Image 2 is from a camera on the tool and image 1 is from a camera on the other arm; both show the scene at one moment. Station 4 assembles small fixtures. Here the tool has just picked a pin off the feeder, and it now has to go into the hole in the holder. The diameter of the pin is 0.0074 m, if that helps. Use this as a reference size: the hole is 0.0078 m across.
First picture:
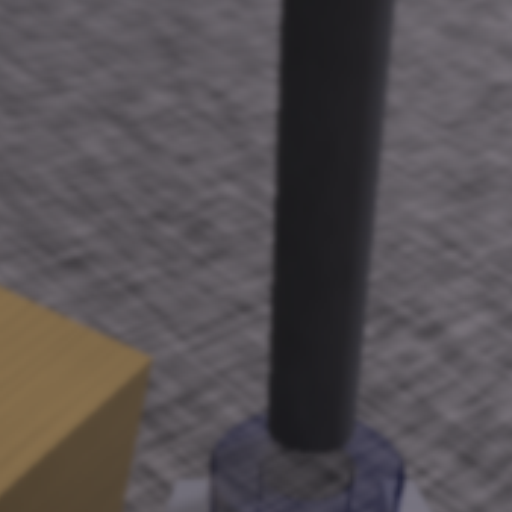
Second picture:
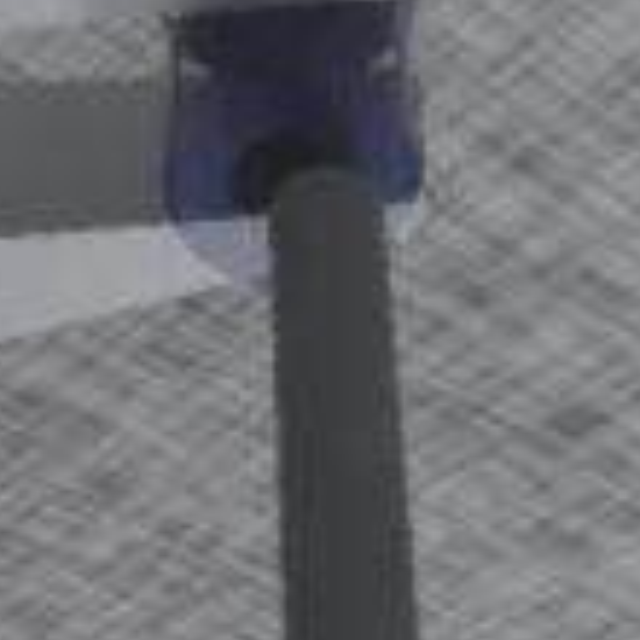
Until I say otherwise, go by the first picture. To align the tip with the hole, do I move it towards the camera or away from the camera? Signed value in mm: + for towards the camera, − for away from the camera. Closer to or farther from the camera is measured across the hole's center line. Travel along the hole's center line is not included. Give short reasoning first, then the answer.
The first picture: tip at (310,426), hole at (307,467)
The second picture: tip at (326,215), hole at (290,187)
Let g be the gap along the axis, d the offset away from the first picture's camera, and s the offset to the right in the first picture
s ≈ 0.0 mm
In the first picture it looks 3.4 mm out along the axis: 0.77 g + 0.64 d = 3.4
In the second picture it looks 2.2 mm across the axis (right is positive): 1.0 d - 0.08 s = 2.2
Solving: g = 2.6 mm, d = 2.2 mm
So: 2.2
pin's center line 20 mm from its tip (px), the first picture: (325,204)
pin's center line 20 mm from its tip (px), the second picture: (339,431)
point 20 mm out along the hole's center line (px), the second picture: (295,405)
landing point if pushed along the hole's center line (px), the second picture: (325,188)
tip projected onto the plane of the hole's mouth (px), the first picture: (308,450)
